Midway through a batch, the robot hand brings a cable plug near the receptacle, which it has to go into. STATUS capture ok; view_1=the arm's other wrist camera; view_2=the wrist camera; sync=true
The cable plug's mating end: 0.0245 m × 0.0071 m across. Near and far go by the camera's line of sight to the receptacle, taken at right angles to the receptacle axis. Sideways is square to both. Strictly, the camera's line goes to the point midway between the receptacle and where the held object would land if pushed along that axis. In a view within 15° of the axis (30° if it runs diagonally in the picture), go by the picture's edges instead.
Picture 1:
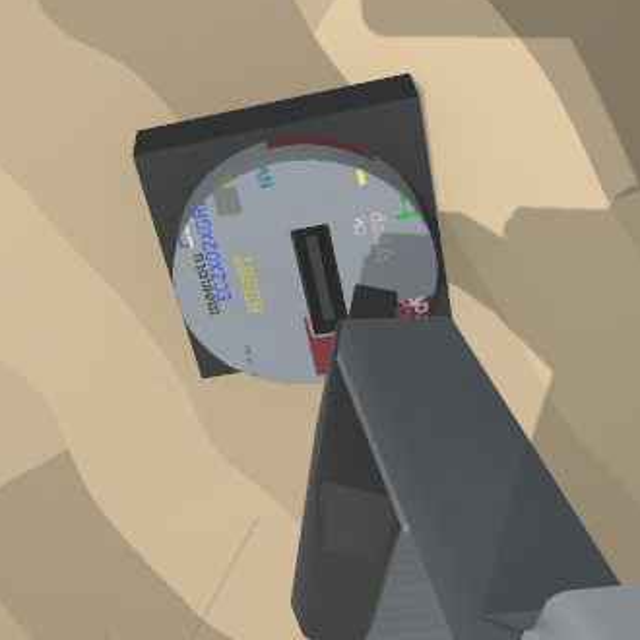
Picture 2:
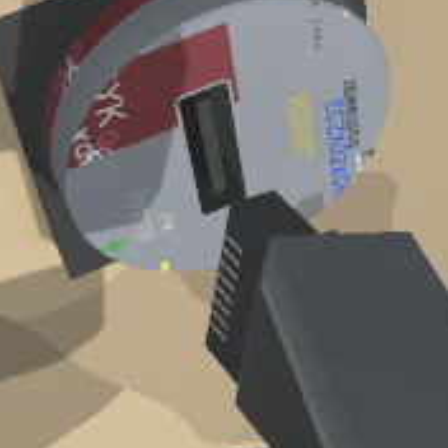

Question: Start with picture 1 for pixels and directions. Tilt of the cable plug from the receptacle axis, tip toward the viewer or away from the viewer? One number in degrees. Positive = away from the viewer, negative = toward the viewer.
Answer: -2
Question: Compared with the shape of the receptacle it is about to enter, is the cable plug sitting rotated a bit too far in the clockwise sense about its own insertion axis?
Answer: Yes
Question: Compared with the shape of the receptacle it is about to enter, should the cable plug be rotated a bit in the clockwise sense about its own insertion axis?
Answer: No
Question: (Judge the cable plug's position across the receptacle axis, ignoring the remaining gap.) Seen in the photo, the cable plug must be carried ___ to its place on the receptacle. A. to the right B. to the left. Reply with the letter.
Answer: B
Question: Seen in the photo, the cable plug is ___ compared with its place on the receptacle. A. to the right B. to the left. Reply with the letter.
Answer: A
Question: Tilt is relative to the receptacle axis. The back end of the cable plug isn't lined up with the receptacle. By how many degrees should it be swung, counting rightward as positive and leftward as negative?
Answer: +10°
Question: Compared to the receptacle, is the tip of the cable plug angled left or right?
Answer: Right.
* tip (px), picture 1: (363, 343)
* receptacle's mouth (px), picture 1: (321, 281)
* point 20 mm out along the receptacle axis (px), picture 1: (329, 344)
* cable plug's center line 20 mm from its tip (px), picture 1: (356, 429)
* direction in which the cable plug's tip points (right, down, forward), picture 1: [0.21, -0.48, 0.85]
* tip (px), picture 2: (238, 269)
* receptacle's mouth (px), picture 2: (214, 151)
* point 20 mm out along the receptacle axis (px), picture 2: (275, 249)
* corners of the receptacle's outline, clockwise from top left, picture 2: (177, 100), (226, 80), (247, 197), (202, 216)
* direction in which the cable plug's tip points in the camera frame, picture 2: [-0.48, -0.48, 0.74]
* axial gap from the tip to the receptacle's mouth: 20.9 mm
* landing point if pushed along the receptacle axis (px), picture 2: (176, 165)
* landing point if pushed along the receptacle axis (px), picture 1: (351, 277)
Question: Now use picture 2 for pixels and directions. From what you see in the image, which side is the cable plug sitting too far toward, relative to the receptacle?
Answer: The left
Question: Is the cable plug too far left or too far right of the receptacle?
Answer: left
